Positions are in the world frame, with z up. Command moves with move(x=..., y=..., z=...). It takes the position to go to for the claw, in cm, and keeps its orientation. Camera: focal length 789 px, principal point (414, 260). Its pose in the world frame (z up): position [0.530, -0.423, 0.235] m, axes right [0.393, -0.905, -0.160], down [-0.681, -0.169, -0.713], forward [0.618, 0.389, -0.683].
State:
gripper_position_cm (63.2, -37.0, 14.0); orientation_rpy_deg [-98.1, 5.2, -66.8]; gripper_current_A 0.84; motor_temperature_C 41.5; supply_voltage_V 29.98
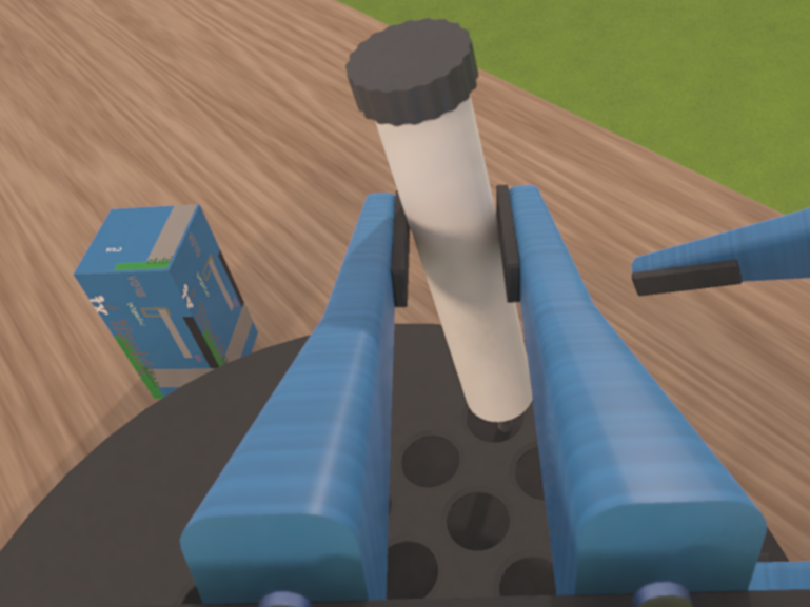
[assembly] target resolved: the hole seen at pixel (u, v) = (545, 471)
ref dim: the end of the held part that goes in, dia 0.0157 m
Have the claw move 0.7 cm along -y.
move(x=63.2, y=-37.7, z=14.0)
